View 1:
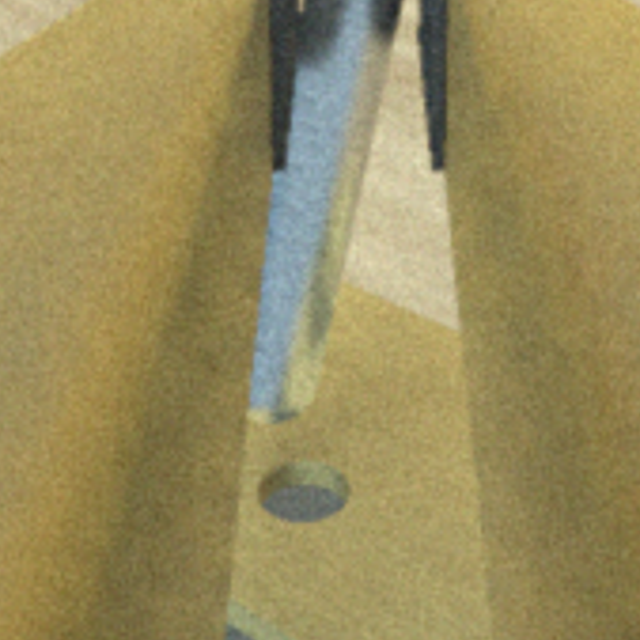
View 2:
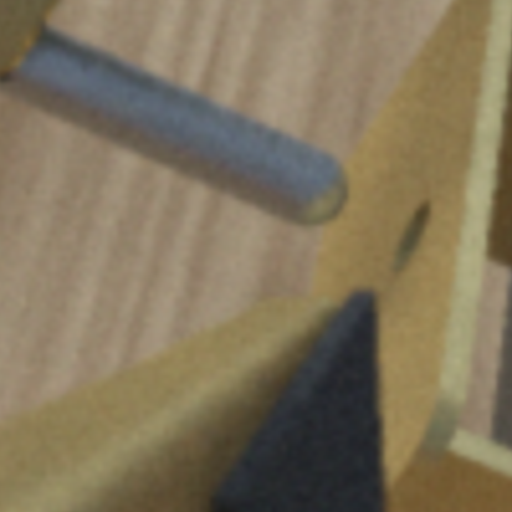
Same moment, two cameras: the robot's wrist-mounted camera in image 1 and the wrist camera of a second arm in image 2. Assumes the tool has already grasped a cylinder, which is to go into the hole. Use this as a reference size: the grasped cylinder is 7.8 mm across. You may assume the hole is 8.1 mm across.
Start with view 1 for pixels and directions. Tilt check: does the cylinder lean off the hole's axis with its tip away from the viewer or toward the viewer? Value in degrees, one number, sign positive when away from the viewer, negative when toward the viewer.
+1
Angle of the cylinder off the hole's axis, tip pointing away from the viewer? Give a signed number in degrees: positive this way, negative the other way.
+1
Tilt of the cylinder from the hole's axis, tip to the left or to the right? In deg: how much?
left, 11°
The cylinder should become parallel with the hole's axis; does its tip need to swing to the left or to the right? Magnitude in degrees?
right, 11°
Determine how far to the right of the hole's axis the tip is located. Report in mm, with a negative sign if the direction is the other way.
-3.3
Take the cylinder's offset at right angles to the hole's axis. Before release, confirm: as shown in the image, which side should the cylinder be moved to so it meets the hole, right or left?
Right
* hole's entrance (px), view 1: [303, 491]
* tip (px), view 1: [264, 412]
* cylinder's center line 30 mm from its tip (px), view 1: [332, 96]
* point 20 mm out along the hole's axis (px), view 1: [301, 286]
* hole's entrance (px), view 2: [411, 237]
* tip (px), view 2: [344, 204]
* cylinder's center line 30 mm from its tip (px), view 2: [49, 70]
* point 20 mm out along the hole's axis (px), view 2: [222, 152]
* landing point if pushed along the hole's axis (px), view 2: [419, 237]
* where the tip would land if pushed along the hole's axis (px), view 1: [265, 492]
